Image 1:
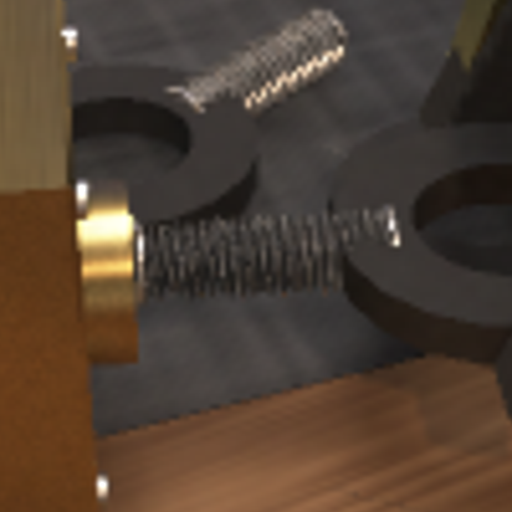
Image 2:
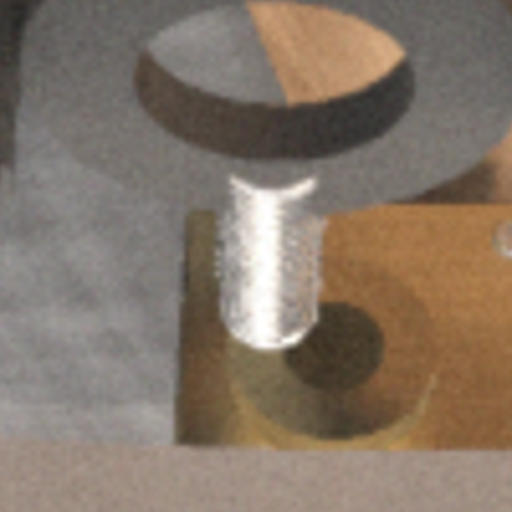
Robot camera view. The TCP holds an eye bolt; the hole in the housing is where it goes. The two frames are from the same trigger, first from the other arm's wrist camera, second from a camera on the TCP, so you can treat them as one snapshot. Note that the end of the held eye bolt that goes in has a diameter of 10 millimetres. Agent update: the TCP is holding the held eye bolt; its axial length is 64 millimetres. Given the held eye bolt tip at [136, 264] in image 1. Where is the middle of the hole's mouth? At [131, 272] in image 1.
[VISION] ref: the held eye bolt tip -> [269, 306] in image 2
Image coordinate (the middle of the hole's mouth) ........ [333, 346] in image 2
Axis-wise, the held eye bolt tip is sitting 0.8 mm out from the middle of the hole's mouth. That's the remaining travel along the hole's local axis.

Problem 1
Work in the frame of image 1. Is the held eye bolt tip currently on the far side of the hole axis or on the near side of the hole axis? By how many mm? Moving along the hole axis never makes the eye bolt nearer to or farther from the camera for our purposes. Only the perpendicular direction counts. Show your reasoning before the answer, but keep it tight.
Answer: Image 1: tip at [136, 264], hole at [131, 272]
Image 2: tip at [269, 306], hole at [333, 346]
Let g be the gap along the axis, d the offset away from image 1's camera, and s the offset downward in image 1
s ≈ -0.8 mm
In image 1 it looks 0.6 mm out along the axis: 1.0 g - 0.02 d = 0.6
In image 2 it looks -6.8 mm across the axis (right is positive): -0.84 d + 0.54 s = -6.8
Solving: g = 0.8 mm, d = 7.6 mm
=> 7.6 mm to the far side
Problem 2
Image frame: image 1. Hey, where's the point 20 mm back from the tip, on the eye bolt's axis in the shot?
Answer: [306, 252]
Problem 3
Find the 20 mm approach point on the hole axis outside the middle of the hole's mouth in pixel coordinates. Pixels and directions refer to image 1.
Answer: [306, 259]
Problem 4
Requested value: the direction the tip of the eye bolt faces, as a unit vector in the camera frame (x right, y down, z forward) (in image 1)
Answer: [-1.00, 0.07, -0.01]
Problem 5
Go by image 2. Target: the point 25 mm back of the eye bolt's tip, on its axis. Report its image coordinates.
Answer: [272, 178]
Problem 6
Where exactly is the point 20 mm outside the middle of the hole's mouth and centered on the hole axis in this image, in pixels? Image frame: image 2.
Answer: [342, 250]
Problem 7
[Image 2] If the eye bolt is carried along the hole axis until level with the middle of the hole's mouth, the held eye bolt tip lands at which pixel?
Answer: [268, 310]
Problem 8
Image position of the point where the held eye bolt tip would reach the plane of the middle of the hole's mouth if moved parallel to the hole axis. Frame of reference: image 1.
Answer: [129, 265]
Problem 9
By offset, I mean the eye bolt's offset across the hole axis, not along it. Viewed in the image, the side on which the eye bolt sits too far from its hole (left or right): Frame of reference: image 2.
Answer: Left
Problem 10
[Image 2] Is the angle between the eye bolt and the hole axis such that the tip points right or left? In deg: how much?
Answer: 0°
